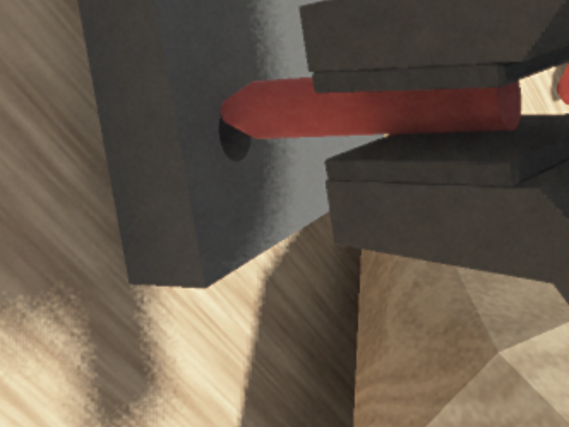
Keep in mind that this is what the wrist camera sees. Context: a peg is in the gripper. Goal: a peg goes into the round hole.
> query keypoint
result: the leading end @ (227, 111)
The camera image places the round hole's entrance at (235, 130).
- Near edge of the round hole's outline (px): (218, 131)
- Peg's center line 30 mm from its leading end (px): (465, 98)
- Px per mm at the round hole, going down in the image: 7.8
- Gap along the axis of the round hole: 0.1 mm
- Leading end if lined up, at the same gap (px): (236, 130)
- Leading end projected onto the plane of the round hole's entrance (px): (226, 111)

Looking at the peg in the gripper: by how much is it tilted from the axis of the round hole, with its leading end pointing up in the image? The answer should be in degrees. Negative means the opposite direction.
0

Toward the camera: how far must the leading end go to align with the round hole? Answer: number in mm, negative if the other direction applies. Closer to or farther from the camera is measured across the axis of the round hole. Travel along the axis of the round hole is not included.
-2.0

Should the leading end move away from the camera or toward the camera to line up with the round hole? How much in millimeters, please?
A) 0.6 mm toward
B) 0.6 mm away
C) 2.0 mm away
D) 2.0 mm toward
C
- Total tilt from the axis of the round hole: 0°
